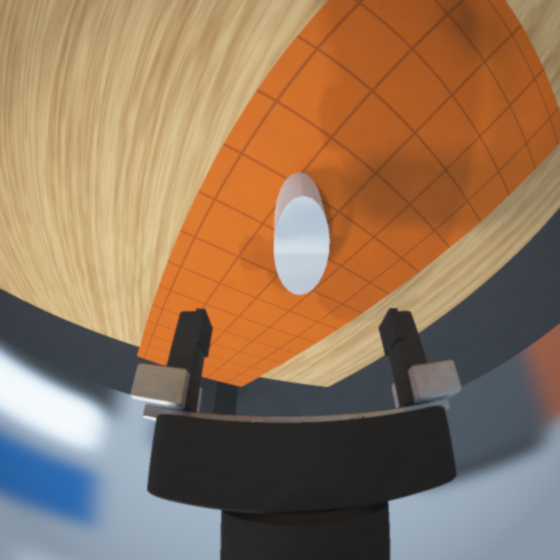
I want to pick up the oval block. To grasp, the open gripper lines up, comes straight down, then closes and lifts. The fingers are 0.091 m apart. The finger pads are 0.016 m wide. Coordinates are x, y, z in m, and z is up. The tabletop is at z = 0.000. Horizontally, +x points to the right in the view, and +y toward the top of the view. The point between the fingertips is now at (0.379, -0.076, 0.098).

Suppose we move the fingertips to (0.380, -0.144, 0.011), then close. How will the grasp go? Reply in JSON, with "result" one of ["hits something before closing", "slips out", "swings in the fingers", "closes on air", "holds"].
{"result": "closes on air"}

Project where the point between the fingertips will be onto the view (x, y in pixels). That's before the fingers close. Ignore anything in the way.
(291, 281)

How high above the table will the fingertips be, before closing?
0.011 m
